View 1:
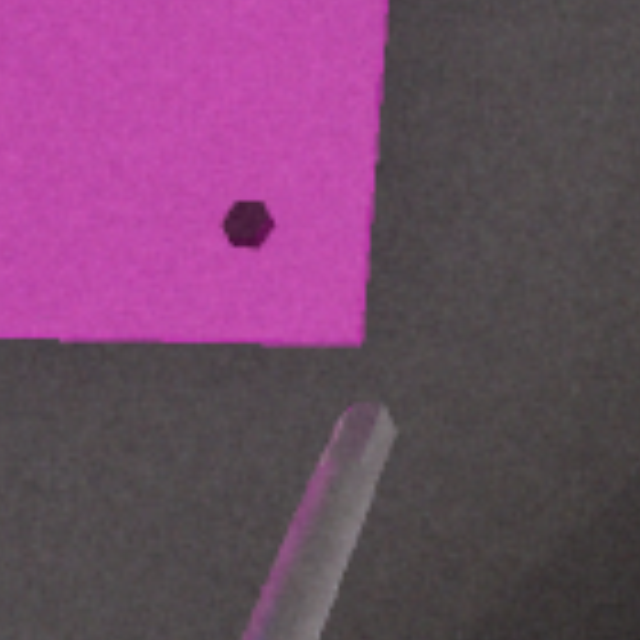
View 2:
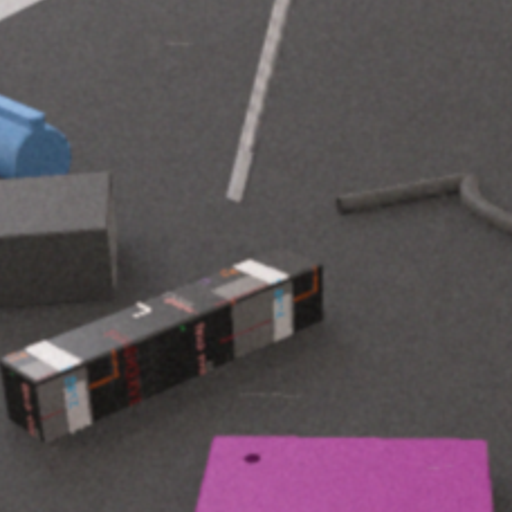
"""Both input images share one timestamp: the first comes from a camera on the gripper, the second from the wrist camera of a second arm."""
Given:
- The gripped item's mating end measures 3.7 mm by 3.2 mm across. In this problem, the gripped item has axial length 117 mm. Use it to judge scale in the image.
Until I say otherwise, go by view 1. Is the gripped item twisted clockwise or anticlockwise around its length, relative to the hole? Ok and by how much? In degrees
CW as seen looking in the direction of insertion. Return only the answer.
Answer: anticlockwise, 1°

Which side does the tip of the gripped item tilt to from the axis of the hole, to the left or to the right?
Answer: right

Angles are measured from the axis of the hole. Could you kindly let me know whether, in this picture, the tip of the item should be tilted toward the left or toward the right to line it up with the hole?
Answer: The tip should be tilted toward the left.

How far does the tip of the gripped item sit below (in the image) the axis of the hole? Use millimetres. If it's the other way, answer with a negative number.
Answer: 0.5

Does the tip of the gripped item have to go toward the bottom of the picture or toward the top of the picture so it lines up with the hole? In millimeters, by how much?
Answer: up, 0.5 mm

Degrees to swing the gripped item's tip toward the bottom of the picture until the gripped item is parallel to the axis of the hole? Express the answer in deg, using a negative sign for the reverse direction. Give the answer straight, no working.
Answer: 7

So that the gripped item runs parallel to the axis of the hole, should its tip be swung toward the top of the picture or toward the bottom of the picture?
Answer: down
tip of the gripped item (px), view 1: [367, 426]
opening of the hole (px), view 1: [248, 224]
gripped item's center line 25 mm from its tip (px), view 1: [298, 592]
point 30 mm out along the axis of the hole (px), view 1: [296, 308]
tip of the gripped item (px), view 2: [235, 199]
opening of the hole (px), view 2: [252, 458]
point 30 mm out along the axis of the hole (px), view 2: [245, 336]
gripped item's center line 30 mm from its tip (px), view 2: [274, 45]
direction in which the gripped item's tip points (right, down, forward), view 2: [-0.24, 0.86, 0.44]
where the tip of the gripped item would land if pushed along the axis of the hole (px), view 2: [250, 457]
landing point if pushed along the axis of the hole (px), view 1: [254, 230]

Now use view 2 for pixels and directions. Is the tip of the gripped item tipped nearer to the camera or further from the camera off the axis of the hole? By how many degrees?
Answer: nearer, 5°

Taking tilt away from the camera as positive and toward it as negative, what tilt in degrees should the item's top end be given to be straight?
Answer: -5°

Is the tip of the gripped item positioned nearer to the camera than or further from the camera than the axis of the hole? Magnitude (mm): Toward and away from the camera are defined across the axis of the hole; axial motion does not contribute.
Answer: further, 0.5 mm
